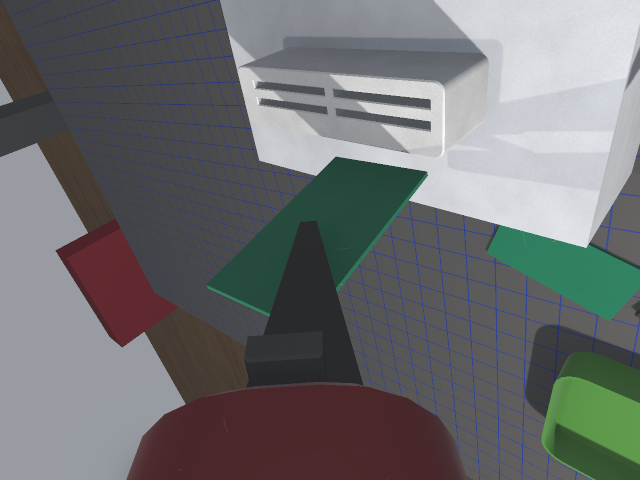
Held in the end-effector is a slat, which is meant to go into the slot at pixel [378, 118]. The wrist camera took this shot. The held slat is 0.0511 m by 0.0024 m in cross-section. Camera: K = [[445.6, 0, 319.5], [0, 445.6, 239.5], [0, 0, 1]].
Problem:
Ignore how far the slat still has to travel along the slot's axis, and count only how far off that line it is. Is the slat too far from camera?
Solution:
Yes
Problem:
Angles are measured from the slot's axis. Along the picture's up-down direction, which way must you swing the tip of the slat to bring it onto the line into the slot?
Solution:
Downward
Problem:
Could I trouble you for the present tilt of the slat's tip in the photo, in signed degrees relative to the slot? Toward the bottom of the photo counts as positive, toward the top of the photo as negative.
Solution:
-9°
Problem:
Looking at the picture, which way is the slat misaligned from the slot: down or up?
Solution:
Down
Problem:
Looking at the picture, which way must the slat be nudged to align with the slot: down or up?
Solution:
Up
